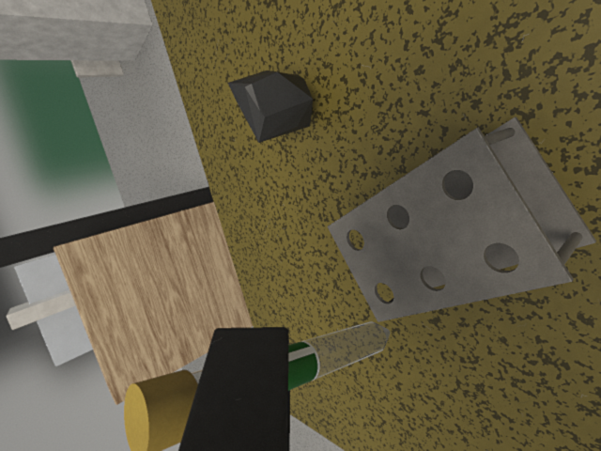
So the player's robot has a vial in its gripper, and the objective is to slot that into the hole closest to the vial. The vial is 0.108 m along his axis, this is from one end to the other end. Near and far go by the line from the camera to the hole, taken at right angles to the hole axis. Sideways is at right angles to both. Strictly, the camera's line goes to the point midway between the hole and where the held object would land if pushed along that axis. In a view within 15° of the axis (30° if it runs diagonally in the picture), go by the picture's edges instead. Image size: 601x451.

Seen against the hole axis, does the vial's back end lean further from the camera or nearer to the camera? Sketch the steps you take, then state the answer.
If it were straight, the vial would be seen about 50° from end-on
It's seen about 33° from end-on
Its back end leans 50 - 33 = 17° nearer to the camera, so its tip points further from the camera
Final answer: nearer
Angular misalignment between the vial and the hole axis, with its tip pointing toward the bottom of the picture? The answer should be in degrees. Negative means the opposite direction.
+11
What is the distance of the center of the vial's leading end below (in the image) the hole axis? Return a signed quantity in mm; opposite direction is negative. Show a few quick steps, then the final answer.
Tip at (386, 332), hole at (432, 278)
Gap along the axis ≈ 49.1 mm
Pushed straight in, it lands at (439, 288)
Its miss has a component of 11.4 px toward the bottom of the picture
Scale that way ≈ 1.97 px/mm
Offset = 11.4 / 1.97 = 5.8 mm
Final answer: +5.8
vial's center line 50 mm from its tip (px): (312, 358)
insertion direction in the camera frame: [0.74, -0.30, 0.61]
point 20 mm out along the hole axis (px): (413, 294)
